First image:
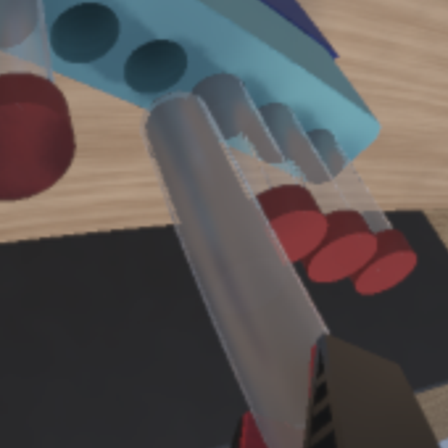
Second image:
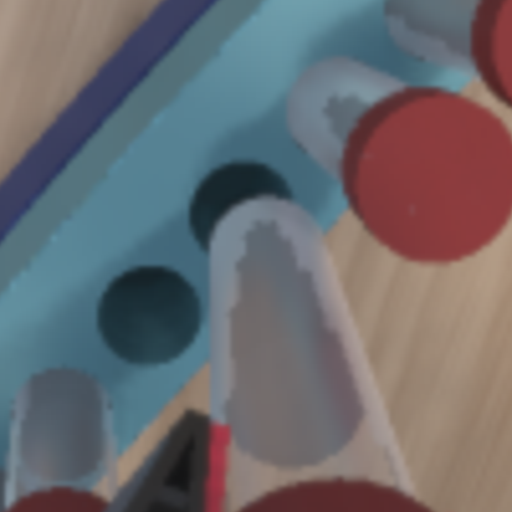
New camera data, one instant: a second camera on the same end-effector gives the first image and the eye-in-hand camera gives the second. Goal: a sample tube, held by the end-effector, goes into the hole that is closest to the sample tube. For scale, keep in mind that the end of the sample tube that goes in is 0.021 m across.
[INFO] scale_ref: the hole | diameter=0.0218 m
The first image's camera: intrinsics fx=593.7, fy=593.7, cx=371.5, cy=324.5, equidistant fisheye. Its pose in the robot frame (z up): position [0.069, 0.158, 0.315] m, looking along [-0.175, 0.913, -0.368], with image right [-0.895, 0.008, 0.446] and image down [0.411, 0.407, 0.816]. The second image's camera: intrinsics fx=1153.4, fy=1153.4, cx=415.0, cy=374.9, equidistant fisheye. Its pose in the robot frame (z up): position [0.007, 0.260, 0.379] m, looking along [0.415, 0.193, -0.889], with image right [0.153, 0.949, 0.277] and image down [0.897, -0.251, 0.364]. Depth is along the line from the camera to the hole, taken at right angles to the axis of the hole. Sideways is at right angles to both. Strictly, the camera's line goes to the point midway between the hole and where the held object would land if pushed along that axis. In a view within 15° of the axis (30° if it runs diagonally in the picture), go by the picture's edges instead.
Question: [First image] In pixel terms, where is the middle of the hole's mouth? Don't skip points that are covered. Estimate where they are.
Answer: (155, 67)
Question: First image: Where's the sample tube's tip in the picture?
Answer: (173, 120)
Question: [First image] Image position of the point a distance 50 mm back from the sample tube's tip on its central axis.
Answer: (224, 232)
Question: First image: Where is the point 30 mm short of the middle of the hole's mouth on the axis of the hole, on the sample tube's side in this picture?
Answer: (178, 123)
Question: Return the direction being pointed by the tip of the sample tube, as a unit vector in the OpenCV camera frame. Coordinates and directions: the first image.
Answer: [-0.46, -0.76, 0.46]
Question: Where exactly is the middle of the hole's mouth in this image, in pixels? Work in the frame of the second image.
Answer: (242, 213)
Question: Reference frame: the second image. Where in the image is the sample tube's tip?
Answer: (267, 253)
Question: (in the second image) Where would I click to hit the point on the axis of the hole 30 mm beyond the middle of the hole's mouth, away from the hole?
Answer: (266, 253)
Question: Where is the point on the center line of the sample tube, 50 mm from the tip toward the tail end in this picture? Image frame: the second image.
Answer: (284, 352)
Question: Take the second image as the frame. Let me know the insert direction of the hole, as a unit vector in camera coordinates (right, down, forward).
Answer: [-0.28, -0.36, 0.89]
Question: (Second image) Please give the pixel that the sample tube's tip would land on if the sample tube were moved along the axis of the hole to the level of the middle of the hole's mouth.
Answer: (245, 217)
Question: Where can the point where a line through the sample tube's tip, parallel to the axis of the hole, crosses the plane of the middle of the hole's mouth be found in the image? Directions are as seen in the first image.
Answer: (153, 69)
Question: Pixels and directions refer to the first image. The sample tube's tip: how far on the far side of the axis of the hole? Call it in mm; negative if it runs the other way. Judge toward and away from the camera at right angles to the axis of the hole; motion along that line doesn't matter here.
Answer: 0
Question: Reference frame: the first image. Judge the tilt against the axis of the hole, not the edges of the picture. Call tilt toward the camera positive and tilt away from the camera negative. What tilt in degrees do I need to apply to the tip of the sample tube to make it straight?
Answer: +6°
